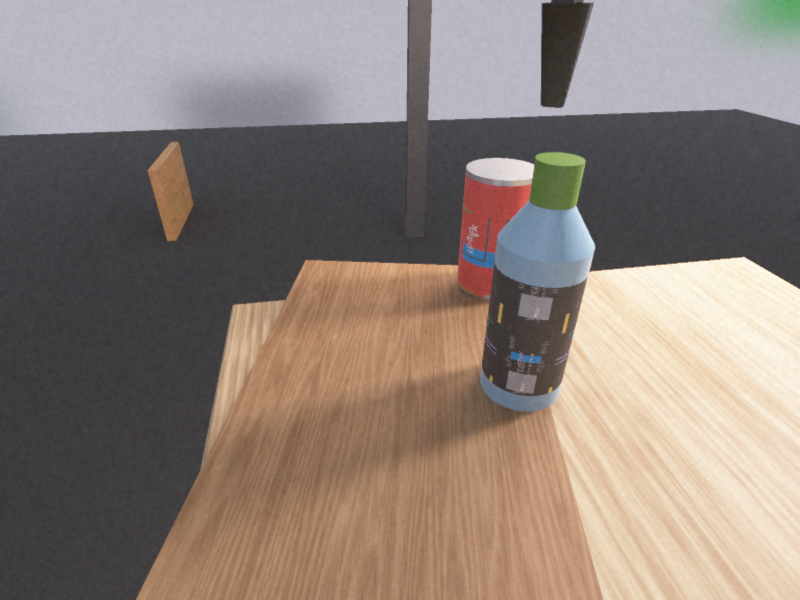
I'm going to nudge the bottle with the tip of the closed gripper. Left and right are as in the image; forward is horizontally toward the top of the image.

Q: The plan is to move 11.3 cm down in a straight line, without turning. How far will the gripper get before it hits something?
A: About 7.8 cm
